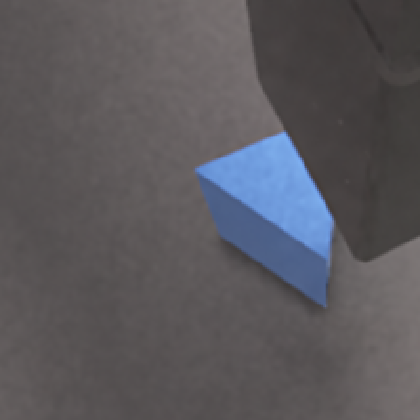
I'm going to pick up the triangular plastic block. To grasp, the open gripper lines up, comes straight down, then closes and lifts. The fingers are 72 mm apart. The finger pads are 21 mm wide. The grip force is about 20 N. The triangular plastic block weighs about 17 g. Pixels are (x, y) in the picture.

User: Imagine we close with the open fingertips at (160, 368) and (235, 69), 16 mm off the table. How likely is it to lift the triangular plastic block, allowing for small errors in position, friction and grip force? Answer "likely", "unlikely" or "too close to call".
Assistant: too close to call
